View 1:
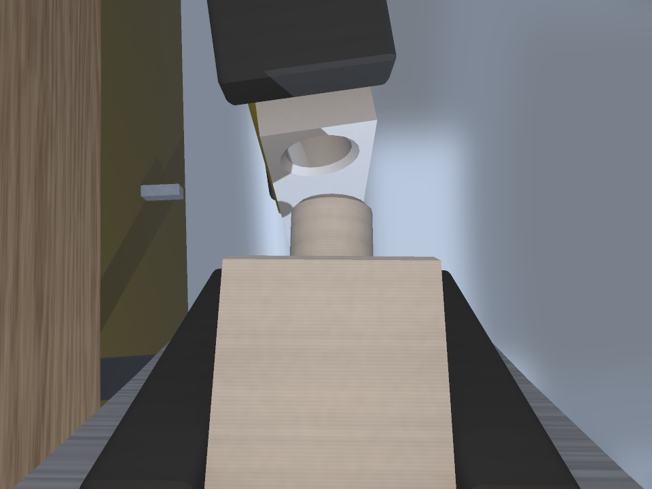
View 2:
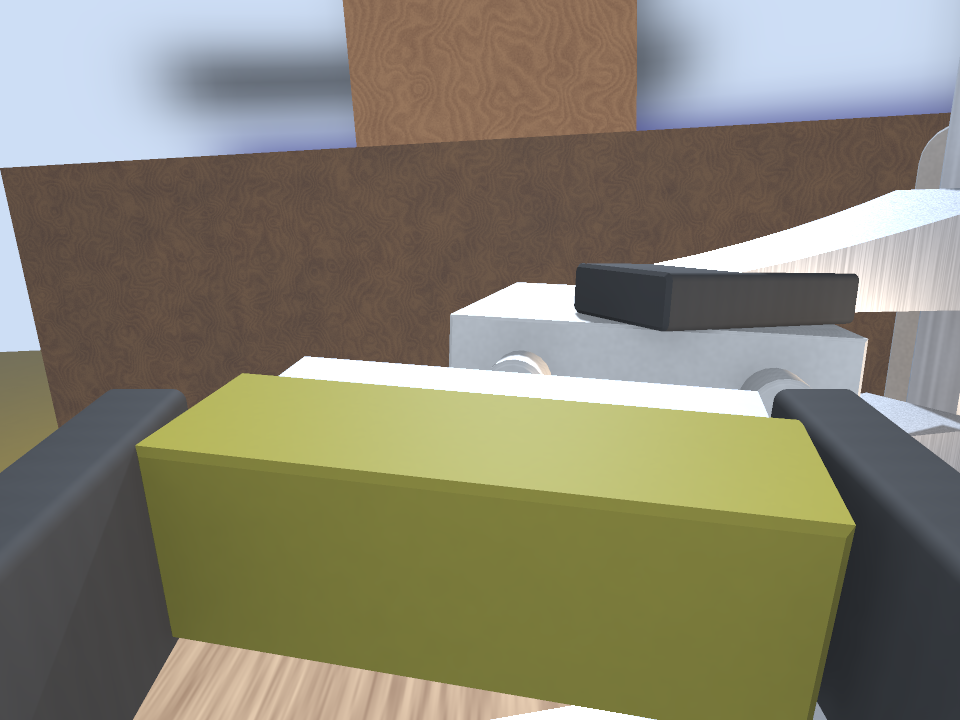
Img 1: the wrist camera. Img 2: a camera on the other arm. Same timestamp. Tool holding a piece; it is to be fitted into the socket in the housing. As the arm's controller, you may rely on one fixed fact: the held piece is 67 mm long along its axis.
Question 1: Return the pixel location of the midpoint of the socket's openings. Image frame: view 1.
[322, 202]

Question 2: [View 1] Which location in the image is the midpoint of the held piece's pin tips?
[331, 252]

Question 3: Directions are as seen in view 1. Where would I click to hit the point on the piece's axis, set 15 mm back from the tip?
[330, 374]

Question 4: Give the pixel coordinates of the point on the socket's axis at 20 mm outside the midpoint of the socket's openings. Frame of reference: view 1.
[342, 325]

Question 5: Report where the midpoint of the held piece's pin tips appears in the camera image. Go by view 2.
[644, 403]

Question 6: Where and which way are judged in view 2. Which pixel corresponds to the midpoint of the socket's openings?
[515, 437]

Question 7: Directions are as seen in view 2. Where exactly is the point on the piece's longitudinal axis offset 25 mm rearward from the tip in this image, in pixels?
[639, 362]

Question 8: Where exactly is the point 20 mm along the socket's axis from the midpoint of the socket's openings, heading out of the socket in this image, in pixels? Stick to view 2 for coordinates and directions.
[541, 367]

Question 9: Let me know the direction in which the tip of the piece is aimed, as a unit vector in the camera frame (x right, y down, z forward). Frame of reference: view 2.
[-0.20, 0.18, -0.96]

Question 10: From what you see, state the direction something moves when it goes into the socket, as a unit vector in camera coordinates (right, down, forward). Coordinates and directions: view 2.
[-0.21, 0.34, -0.92]

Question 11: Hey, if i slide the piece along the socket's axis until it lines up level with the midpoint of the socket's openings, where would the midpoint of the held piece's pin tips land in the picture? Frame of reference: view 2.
[645, 454]

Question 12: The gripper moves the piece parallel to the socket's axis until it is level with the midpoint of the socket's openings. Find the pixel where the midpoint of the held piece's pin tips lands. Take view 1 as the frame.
[317, 165]

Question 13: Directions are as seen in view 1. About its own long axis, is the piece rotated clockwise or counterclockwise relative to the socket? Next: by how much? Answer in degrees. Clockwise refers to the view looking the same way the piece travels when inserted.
0°

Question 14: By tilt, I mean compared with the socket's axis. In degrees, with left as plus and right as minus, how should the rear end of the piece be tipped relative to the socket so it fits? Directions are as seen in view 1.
-10°

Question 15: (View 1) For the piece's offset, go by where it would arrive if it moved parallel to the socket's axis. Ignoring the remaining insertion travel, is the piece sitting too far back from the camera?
No.

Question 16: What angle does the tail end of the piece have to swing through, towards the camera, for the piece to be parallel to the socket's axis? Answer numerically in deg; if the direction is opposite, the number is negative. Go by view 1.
0
